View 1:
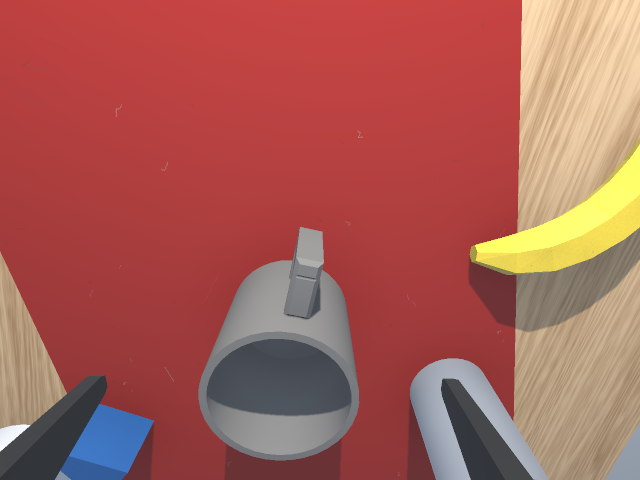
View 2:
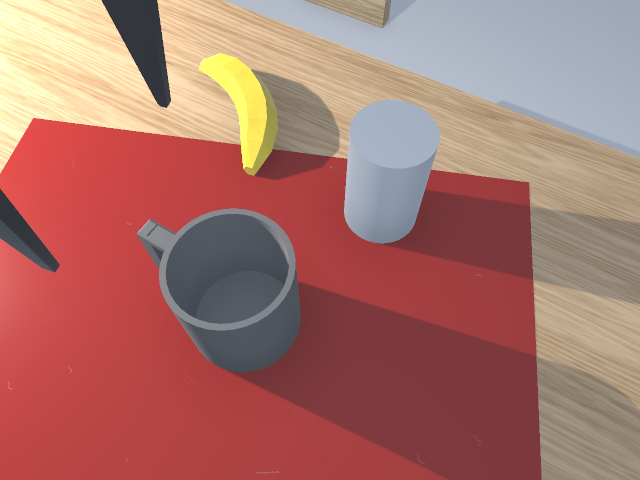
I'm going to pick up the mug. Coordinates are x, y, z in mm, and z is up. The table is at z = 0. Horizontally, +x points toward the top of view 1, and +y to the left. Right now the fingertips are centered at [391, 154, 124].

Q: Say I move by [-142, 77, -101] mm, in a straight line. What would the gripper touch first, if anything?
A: The mug
